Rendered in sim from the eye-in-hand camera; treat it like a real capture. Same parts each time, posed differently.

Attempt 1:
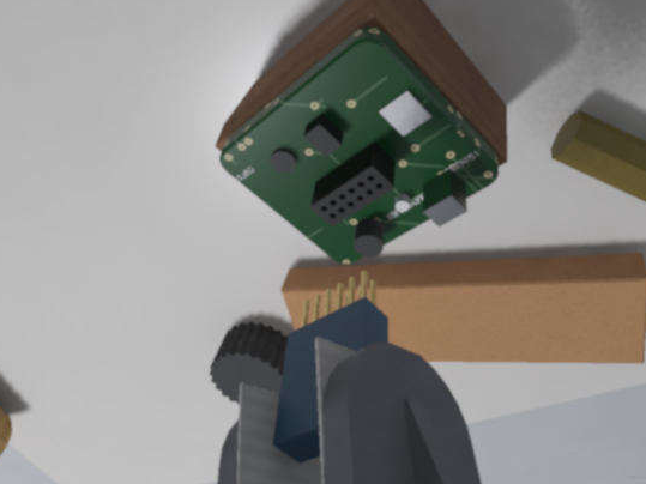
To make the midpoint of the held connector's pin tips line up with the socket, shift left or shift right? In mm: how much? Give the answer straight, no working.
0 mm
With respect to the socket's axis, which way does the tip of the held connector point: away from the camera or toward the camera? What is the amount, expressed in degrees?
Away, 1°
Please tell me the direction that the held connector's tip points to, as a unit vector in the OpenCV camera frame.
[0.11, -0.67, 0.73]
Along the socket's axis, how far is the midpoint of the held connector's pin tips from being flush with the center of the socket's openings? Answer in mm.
25 mm

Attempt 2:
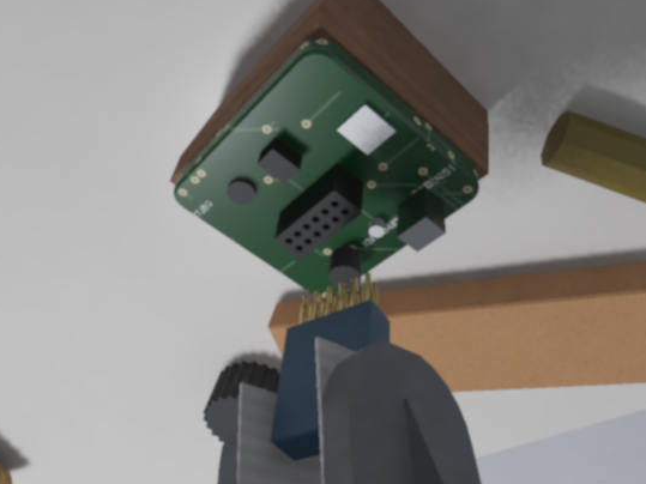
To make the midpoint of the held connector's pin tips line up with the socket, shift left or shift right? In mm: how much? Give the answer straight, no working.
Left, 5 mm
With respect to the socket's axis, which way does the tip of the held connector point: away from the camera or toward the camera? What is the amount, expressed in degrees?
Toward, 1°
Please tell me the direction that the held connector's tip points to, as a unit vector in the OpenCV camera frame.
[0.11, -0.68, 0.72]
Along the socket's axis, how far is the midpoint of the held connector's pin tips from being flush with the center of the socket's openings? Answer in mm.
11 mm
